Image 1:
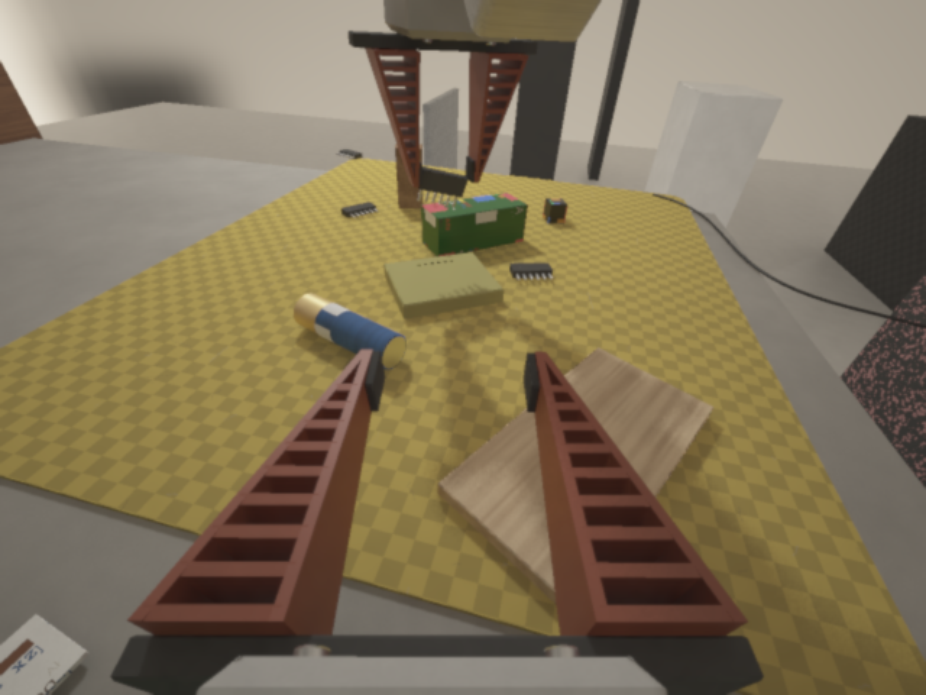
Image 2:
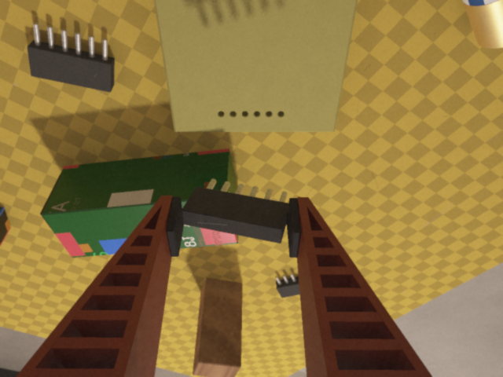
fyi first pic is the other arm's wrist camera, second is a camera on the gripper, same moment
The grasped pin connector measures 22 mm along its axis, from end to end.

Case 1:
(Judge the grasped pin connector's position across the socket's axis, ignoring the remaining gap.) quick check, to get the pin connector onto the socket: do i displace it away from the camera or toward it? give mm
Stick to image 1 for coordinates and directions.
toward the camera, 0.9 mm
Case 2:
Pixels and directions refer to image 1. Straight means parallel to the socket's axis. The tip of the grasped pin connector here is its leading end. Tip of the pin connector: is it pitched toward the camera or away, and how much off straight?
Away, 4°
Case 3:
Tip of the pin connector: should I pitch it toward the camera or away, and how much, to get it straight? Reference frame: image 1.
Toward, 4°
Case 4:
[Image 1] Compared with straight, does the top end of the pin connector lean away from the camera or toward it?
toward
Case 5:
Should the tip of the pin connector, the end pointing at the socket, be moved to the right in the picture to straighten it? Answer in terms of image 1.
Yes
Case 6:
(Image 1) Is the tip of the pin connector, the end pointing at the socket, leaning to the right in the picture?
No
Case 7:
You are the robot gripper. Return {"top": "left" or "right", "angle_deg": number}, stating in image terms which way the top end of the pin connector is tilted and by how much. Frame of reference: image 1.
{"top": "right", "angle_deg": 16}
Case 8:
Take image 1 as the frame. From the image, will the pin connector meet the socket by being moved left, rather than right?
Yes
